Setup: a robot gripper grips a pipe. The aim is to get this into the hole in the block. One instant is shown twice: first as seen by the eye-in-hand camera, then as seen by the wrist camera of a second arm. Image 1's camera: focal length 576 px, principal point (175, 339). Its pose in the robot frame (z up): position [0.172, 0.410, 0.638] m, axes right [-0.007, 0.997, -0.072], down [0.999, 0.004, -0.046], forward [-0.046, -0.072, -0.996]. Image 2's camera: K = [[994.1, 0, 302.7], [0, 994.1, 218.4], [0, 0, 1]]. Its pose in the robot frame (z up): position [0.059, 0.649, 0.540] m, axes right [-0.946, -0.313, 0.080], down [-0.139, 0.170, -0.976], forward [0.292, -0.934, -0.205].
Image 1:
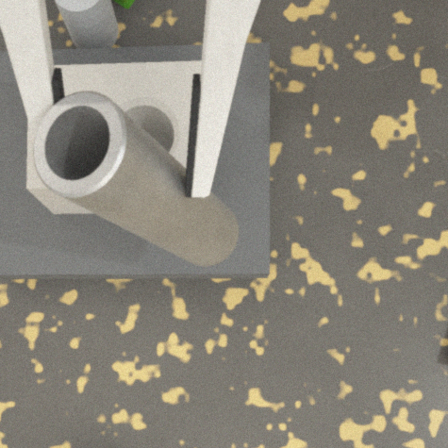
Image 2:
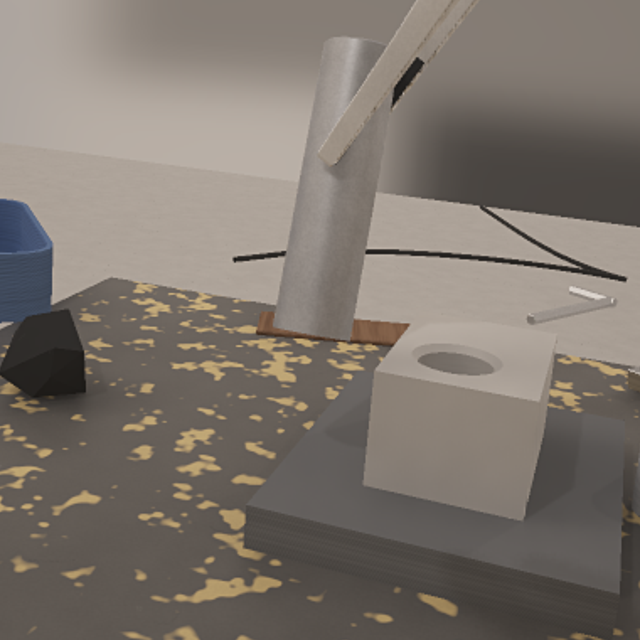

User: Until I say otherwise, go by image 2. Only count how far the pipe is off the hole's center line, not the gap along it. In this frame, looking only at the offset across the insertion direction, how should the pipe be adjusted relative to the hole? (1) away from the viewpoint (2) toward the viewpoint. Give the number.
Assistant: 1

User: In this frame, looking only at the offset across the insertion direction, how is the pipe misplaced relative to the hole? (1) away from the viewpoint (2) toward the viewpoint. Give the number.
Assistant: 2
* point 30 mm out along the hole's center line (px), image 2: (469, 253)
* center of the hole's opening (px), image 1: (142, 133)
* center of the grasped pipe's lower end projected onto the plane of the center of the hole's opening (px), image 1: (207, 238)
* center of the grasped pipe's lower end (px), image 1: (207, 233)

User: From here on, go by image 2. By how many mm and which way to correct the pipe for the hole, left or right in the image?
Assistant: 40 mm right

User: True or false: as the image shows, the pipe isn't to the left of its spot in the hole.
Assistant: False
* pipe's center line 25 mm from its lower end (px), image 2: (327, 241)
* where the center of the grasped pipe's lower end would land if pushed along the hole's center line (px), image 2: (309, 359)
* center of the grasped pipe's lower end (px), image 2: (311, 333)
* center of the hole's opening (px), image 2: (456, 358)
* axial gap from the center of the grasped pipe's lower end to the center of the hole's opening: 7 mm

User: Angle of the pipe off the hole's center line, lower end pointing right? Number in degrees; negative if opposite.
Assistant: -4.0

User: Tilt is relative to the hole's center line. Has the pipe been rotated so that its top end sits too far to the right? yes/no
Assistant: yes
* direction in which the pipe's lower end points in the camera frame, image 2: [-0.18, 0.98, -0.09]

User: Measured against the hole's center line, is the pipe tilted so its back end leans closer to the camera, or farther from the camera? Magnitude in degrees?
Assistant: 17.3 degrees farther

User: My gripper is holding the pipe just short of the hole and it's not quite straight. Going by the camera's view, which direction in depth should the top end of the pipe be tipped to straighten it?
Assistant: Toward the camera

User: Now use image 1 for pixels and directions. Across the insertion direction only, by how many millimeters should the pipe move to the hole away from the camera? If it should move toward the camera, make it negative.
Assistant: +40 mm

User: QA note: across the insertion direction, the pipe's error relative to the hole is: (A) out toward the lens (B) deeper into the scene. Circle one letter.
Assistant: A

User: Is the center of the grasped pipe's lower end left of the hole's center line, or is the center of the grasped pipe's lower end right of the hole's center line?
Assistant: right

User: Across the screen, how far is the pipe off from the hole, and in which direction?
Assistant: 13 mm to the right

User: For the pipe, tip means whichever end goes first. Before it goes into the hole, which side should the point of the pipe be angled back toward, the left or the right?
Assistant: It should be angled back toward the left.

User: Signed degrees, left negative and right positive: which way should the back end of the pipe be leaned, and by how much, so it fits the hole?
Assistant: +17.1°
